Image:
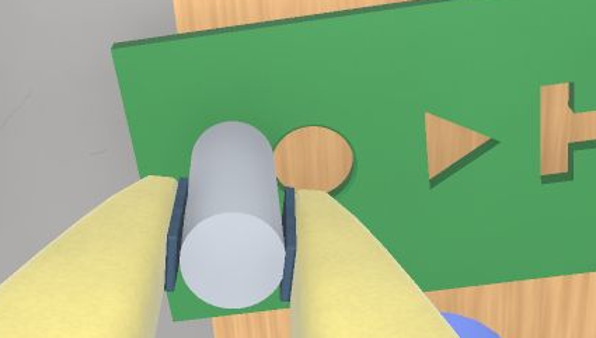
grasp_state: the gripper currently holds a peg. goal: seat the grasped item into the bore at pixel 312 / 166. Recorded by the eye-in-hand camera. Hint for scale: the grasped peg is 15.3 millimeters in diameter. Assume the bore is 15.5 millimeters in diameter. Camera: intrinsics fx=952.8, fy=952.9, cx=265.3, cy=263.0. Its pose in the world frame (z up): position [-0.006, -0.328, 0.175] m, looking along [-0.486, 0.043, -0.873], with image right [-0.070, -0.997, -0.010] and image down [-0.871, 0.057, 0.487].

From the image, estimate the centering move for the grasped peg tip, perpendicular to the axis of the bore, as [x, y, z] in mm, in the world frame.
[-2.4, -14.8, 0.0]
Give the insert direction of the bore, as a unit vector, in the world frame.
[0.00, 0.00, -1.00]
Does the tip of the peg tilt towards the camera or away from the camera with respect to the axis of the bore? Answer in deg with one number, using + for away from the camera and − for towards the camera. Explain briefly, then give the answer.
If it were straight, the peg would be seen about 23° from end-on
It's seen about 19° from end-on
Its rear end leans 23 - 19 = 4° towards the camera, so its tip points away from the camera
So: 4
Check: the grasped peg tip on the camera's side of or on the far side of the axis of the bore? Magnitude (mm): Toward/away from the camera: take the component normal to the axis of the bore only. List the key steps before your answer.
Tip at (232, 161), bore at (312, 166)
Gap along the axis ≈ 0.8 mm
Pushed straight in, it lands at (232, 159)
Its miss has a component of 6.3 px towards the camera
Scale that way ≈ 4.95 px/mm
Offset = 6.3 / 4.95 = 1.3 mm
So: camera's side, 1.3 mm
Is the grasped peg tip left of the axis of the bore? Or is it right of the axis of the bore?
left
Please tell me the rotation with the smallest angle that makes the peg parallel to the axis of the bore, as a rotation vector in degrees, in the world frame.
[-3, -4, 0]
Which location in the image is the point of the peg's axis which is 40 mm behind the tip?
(232, 249)
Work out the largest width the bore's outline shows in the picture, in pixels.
83 px
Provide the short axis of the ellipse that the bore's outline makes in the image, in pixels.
76 px
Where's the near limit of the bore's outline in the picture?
(314, 127)
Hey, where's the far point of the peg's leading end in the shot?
(233, 199)
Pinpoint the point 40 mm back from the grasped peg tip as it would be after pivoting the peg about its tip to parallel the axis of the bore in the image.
(221, 266)
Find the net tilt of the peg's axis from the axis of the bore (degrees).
5°
